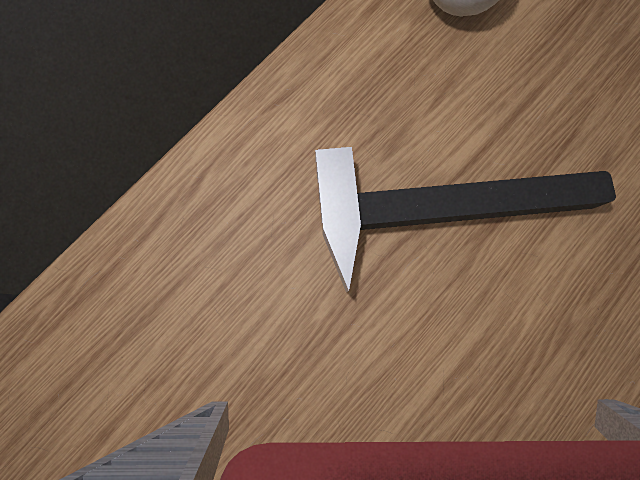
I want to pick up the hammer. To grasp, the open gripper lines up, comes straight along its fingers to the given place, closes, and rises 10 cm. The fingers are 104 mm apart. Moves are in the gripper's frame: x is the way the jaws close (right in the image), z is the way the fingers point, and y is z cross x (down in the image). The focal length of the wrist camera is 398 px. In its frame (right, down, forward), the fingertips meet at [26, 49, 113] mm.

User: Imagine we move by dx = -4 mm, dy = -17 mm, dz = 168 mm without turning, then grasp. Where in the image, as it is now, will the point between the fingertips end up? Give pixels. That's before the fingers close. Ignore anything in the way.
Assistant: [351, 245]

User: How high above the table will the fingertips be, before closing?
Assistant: 20 mm

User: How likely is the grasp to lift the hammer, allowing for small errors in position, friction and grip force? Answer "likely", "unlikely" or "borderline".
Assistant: borderline

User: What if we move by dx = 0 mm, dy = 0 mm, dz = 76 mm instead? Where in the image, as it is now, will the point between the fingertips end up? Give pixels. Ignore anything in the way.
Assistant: [374, 317]
